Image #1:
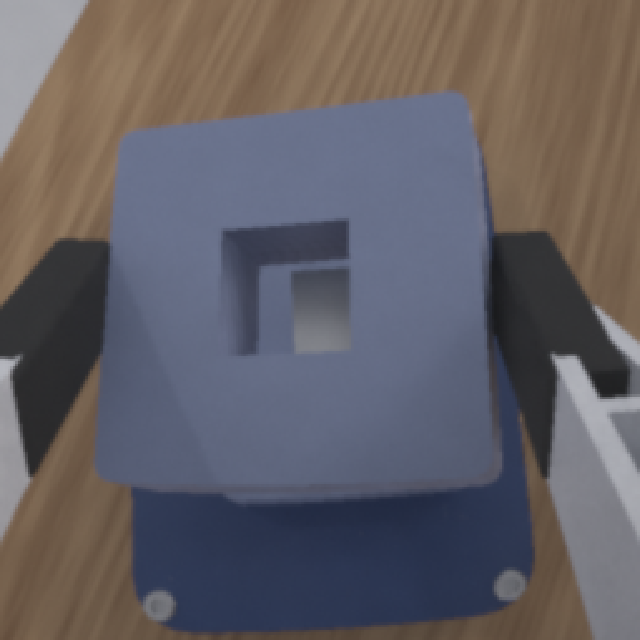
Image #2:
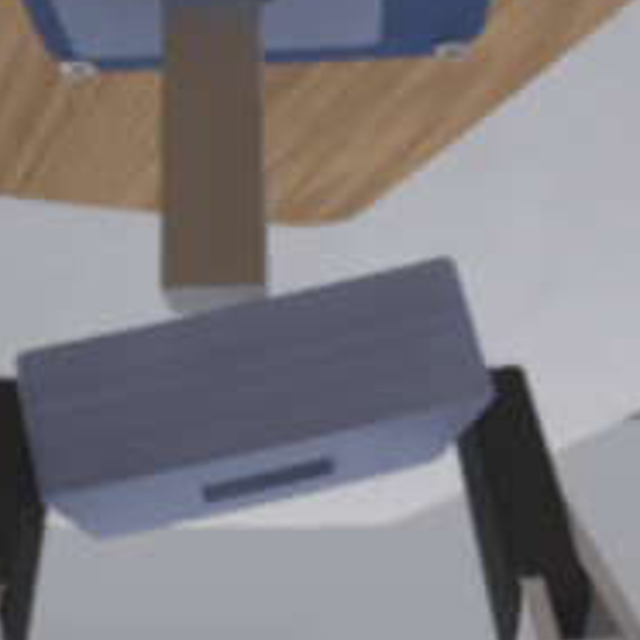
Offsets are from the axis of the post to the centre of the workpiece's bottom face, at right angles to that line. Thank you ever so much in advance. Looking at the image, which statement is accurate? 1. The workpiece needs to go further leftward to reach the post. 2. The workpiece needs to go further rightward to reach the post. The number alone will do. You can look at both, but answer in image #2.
1

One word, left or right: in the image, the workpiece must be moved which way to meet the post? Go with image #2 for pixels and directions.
left

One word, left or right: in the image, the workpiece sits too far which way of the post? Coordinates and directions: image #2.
right

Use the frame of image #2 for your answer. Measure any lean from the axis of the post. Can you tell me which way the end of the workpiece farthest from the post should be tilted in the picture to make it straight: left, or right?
Left

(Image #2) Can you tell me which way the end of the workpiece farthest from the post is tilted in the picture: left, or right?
Right

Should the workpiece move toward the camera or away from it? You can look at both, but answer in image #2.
away
